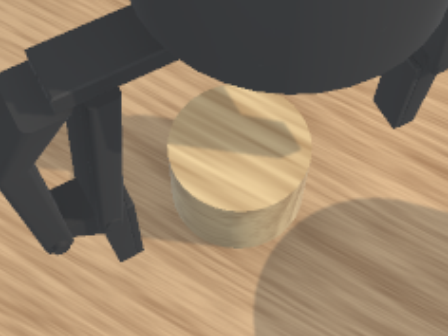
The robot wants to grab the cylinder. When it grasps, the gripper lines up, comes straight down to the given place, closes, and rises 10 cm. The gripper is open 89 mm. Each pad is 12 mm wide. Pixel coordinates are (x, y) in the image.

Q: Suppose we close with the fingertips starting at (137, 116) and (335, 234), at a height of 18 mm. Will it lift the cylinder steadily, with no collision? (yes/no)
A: yes
